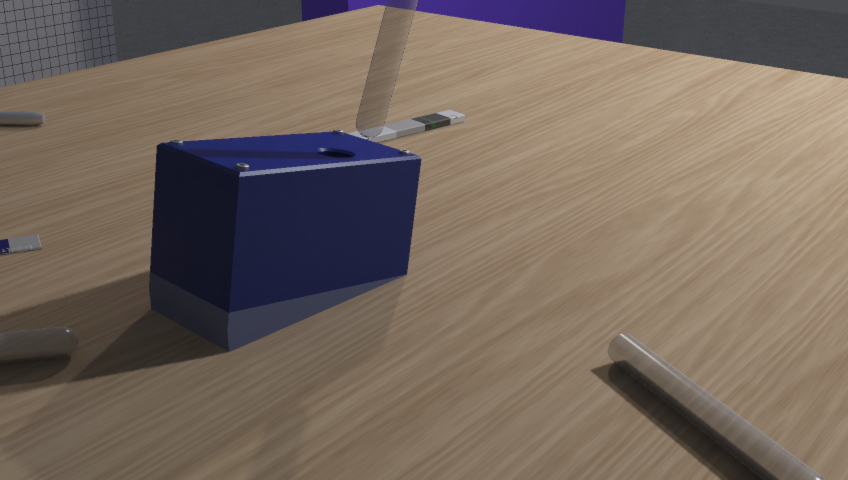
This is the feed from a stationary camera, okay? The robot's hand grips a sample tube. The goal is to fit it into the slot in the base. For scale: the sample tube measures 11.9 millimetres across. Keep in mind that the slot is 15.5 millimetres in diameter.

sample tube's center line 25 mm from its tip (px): (381, 79)
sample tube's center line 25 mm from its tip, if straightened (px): (373, 76)
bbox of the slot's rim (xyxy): [316, 148, 352, 157]
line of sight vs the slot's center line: 78°
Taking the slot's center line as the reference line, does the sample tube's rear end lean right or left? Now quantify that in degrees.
8° right
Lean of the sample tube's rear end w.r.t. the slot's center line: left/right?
right
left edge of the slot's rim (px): (316, 150)
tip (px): (366, 136)
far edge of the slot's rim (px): (335, 149)
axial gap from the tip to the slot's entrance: 9 mm
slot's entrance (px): (334, 152)
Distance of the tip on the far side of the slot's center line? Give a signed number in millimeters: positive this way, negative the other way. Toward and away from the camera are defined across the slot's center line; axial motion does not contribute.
-2
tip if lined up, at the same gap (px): (336, 132)
